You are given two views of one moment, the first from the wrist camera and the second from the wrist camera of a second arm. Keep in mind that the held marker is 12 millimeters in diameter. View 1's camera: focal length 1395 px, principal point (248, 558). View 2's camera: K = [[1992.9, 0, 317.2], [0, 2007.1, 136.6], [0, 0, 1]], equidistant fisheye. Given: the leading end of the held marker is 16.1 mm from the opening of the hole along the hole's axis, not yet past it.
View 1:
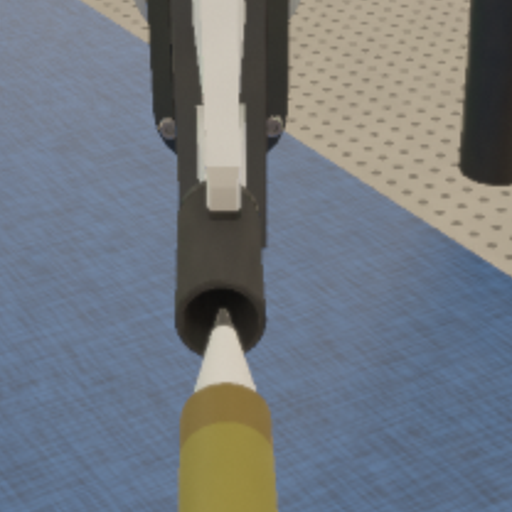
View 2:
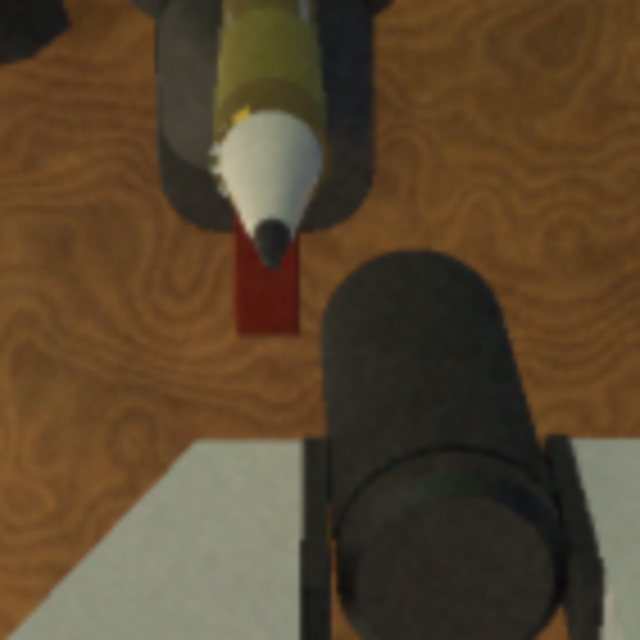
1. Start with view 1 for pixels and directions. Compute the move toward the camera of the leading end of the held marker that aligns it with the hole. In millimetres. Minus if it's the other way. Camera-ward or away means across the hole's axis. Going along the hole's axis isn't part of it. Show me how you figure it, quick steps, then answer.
View 1: leading end at (223, 311), hole at (220, 322)
View 2: leading end at (272, 265), hole at (411, 333)
Let g be the gap along the axis, d the offset away from view 1's camera, and s the offset to the right in view 1
s ≈ 0.4 mm
In view 1 it looks -1.5 mm out along the axis: 0.5 g + 0.86 d = -1.5
In view 2 it looks -11.0 mm across the axis (right is positive): 0.98 d - 0.17 s = -11.0
Solving: g = 16.2 mm, d = -11.2 mm
Answer: -11.2
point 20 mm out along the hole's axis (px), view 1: (222, 389)
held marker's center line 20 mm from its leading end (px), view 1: (224, 385)
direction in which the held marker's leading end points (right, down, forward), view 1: [-0.03, -0.64, 0.77]
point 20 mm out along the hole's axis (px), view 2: (396, 243)
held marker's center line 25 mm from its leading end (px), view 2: (270, 171)
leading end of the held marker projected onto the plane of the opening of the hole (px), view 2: (273, 340)
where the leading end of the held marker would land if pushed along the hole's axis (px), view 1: (221, 259)
